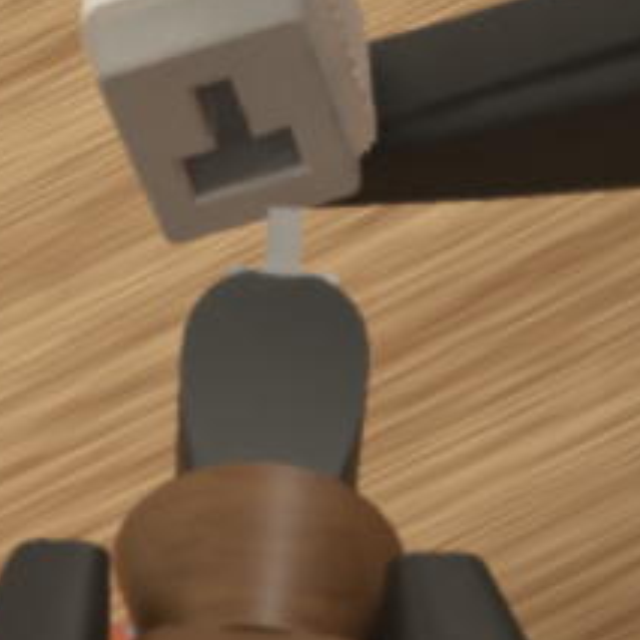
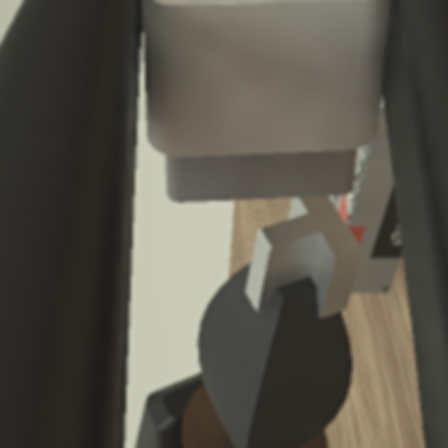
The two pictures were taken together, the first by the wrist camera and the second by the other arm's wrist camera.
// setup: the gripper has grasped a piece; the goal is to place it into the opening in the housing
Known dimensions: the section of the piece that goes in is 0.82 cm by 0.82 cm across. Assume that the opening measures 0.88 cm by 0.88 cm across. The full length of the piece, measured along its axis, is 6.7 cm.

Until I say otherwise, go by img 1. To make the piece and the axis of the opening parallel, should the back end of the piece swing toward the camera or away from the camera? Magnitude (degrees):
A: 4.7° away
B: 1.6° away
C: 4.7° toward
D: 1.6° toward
A
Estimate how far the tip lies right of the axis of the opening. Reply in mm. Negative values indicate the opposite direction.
3.6
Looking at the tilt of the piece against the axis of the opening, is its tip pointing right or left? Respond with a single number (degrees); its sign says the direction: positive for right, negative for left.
3.3
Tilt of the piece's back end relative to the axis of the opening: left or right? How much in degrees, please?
3.3° left
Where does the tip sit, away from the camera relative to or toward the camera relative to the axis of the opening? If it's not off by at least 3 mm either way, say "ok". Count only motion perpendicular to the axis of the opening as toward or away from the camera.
away
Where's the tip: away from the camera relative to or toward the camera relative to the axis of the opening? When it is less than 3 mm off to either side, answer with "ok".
away
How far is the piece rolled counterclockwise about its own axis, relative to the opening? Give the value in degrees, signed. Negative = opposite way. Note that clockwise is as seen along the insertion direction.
-21.9
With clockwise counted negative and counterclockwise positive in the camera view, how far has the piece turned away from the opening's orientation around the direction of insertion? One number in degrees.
-21.9°
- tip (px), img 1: x=282, y=255
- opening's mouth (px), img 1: x=231, y=136
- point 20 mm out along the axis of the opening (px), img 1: x=232, y=295
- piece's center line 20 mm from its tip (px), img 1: x=271, y=411
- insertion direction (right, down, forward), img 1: [-0.02, -0.71, 0.70]
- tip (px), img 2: x=303, y=225
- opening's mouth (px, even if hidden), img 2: x=253, y=132
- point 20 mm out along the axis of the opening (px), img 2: x=249, y=275
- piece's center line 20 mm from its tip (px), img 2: x=275, y=351
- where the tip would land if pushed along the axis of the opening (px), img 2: x=308, y=149
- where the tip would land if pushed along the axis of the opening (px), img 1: x=279, y=177
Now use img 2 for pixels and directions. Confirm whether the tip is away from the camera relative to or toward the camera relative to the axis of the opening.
toward
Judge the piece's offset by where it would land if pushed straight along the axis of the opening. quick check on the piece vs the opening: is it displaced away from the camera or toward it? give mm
toward the camera, 1.7 mm
